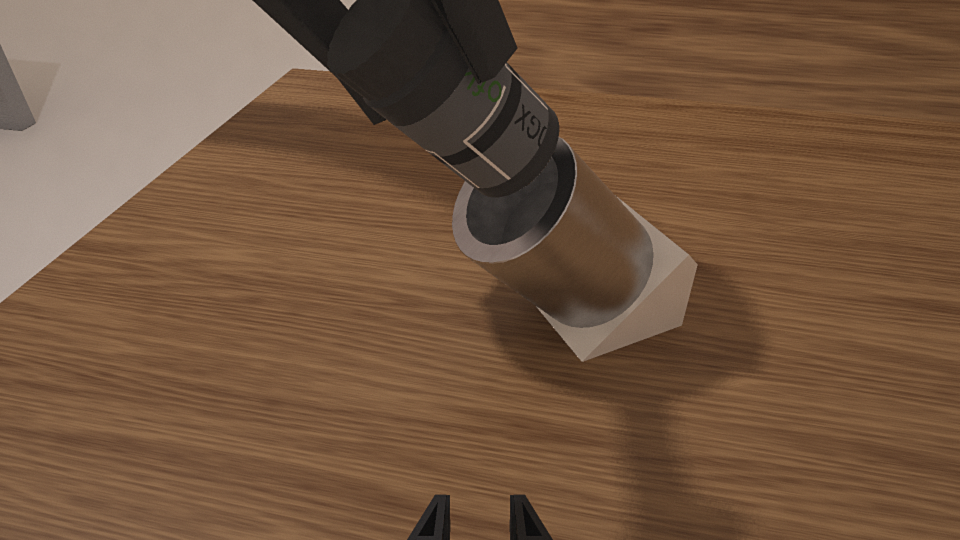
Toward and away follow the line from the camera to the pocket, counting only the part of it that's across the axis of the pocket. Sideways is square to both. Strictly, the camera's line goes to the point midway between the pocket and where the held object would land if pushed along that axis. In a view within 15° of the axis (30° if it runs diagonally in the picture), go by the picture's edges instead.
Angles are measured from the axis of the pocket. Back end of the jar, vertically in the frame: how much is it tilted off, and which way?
2°, down

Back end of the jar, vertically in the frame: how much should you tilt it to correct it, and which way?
2°, up

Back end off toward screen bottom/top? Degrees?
Toward screen bottom, 2°

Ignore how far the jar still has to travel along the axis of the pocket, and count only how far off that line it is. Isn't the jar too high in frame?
Yes
